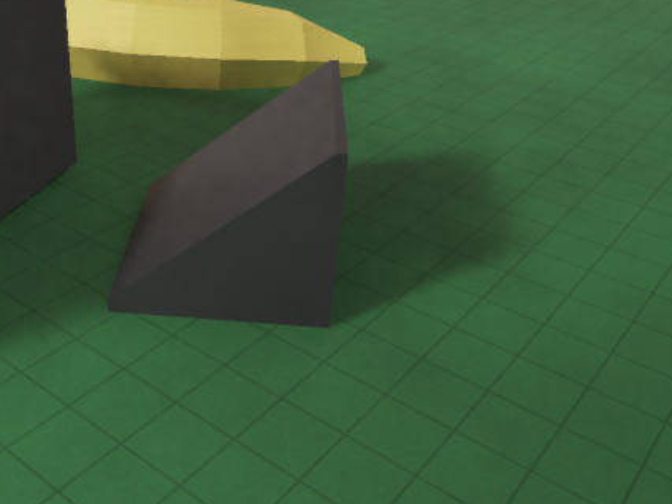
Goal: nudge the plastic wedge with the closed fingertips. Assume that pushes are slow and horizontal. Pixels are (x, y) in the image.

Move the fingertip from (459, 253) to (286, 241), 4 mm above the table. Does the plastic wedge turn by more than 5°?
No
